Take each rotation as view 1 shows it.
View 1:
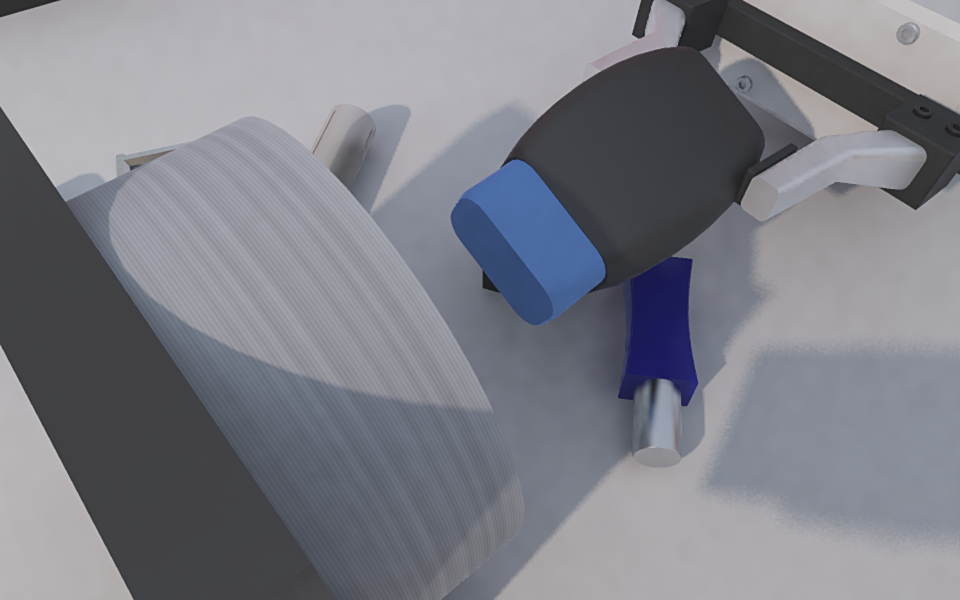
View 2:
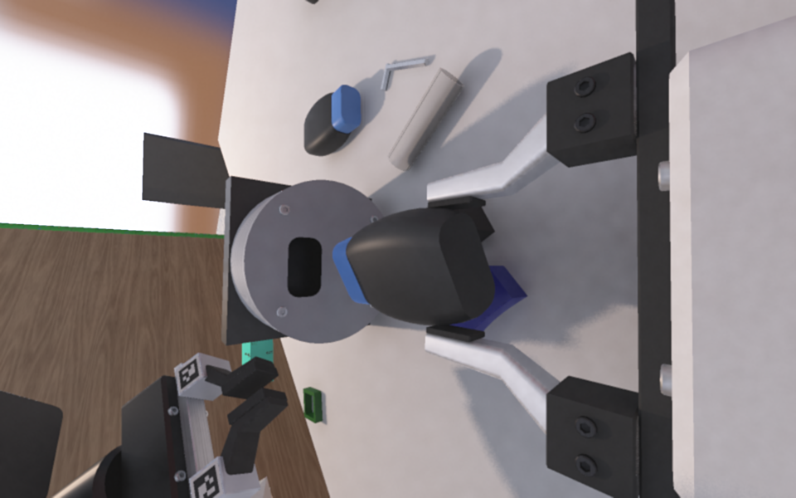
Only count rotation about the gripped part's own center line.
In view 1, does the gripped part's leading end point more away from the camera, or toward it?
toward
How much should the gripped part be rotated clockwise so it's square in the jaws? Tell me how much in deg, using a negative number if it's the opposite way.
-26
